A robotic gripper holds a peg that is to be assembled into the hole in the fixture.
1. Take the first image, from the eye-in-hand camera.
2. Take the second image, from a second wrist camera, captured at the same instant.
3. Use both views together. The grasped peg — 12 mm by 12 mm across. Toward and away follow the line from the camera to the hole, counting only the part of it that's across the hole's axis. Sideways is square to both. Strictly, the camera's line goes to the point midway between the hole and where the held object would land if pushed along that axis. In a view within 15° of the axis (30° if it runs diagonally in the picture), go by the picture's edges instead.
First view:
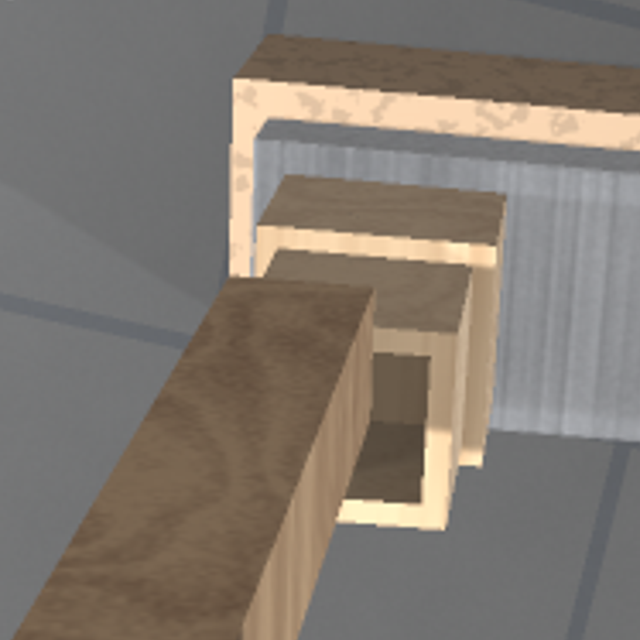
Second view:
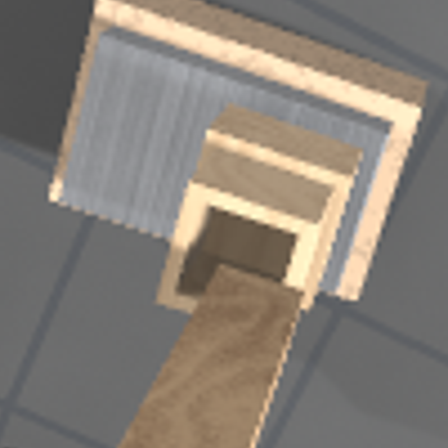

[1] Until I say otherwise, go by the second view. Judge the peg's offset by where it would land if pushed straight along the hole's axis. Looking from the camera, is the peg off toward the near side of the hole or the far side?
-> Far side
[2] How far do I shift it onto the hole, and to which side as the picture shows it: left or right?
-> 5.0 mm to the left
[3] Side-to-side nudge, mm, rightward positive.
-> -5.0 mm
